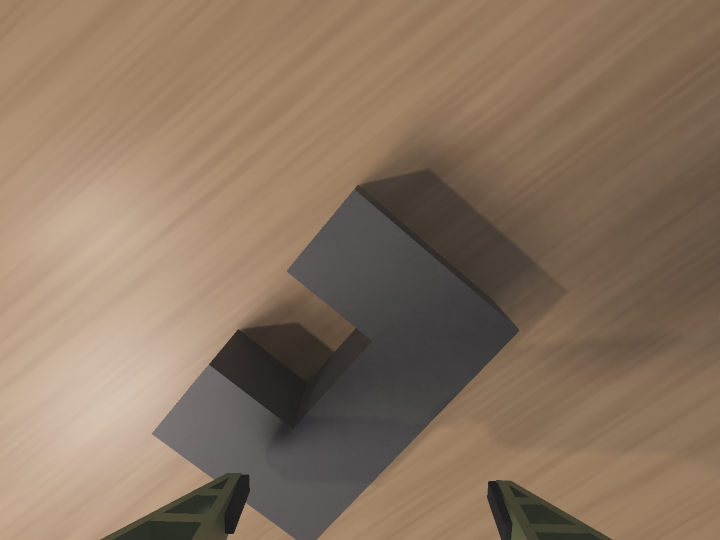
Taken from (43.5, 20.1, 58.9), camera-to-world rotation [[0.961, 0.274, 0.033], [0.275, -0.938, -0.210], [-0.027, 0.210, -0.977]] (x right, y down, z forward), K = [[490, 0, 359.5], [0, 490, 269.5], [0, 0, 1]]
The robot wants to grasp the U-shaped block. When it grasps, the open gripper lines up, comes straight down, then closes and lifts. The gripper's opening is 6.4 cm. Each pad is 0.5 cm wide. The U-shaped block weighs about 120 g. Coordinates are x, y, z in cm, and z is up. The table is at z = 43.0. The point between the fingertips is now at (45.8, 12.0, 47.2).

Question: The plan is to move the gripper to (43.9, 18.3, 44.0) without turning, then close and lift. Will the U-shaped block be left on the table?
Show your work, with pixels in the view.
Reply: Open fingertips: (263, 223) and (472, 226)
Their height above the table: 1.0 cm
Way in: clear.
The fingers overlap it by 2.1 cm from their tips.
They meet a corner or a slope.
That's too steep for friction to hold.
Answer: Yes.
